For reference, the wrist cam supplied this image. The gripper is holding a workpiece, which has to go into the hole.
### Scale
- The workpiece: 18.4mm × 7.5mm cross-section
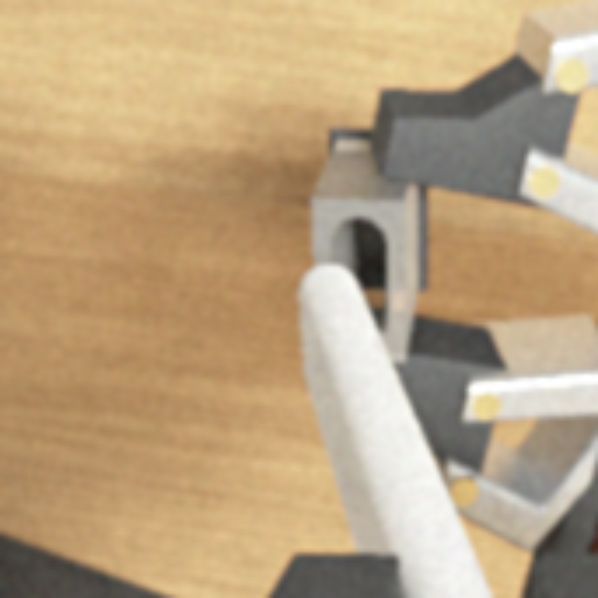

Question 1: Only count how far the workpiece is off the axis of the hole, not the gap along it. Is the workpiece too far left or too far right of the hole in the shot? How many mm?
Left, 2 mm
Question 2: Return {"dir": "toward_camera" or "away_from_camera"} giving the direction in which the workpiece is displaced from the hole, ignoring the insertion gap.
{"dir": "away_from_camera"}
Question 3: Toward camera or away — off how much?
2 mm away from the camera.
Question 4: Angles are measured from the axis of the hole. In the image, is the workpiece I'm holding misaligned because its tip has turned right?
No
